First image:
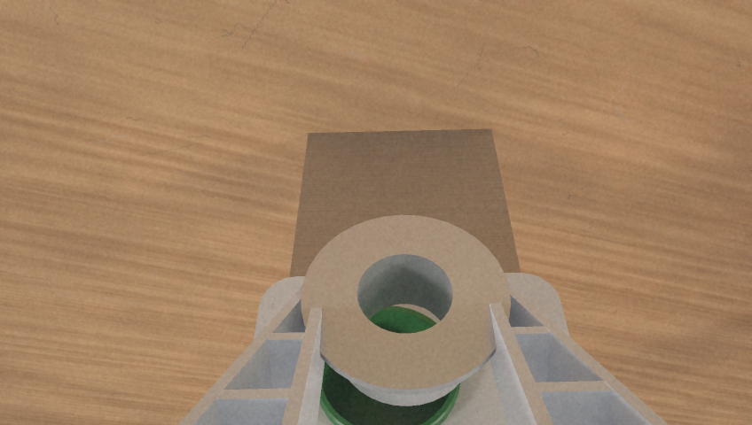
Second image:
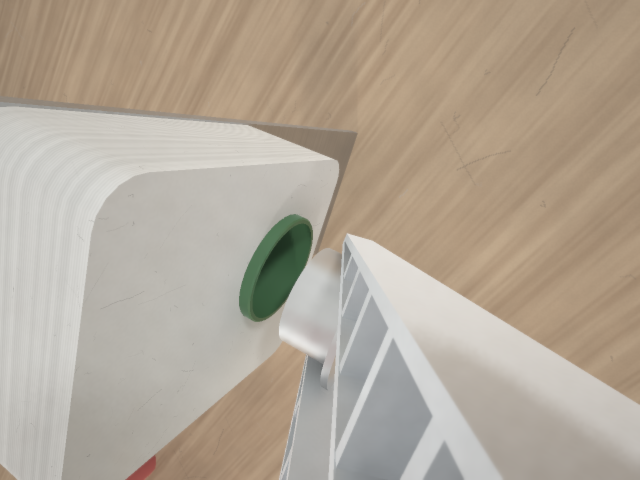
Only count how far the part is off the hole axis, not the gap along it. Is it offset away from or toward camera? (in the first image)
Away
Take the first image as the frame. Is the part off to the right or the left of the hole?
It's off to the right.
